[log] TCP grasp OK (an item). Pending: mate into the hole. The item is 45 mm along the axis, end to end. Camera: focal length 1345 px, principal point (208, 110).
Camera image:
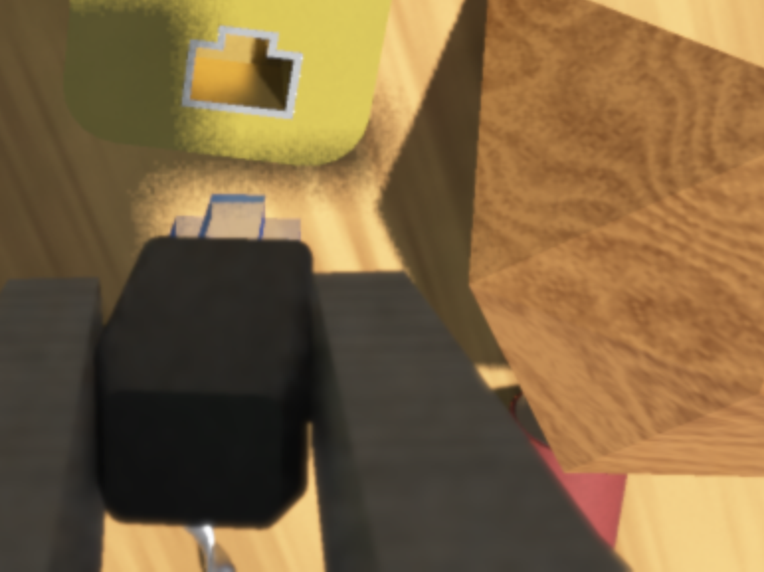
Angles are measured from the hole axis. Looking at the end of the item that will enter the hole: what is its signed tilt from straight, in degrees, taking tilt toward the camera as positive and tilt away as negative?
-13°
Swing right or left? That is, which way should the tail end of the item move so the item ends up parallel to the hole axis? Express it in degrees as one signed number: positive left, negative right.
-4
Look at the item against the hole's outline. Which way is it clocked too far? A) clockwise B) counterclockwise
B
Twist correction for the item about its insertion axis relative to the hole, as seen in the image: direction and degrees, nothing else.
clockwise 8°
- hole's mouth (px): (241, 79)
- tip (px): (238, 250)
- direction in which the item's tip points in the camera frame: [0.08, -0.18, 0.98]
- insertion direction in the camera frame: [0.01, -0.39, 0.92]
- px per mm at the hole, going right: 8.2
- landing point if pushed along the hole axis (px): (235, 81)
